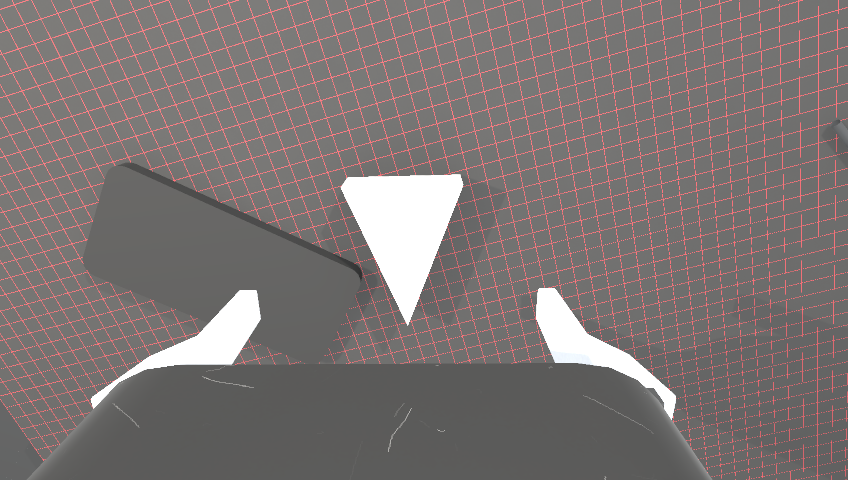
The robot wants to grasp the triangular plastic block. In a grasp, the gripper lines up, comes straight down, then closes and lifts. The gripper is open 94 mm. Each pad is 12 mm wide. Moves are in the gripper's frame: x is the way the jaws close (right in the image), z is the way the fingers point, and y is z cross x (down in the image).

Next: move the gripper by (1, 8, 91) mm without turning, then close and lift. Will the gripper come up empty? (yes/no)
no

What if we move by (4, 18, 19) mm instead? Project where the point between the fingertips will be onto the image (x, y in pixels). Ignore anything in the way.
(411, 323)

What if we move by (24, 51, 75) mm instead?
(454, 323)
